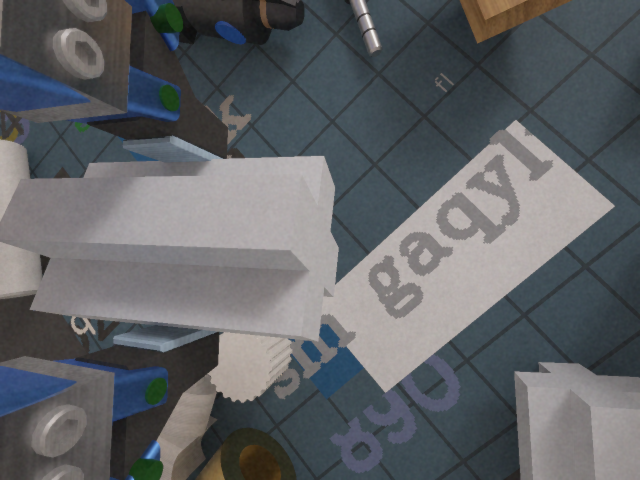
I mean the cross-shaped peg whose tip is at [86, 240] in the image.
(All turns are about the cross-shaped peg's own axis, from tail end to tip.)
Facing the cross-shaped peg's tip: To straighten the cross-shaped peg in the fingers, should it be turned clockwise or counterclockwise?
Clockwise
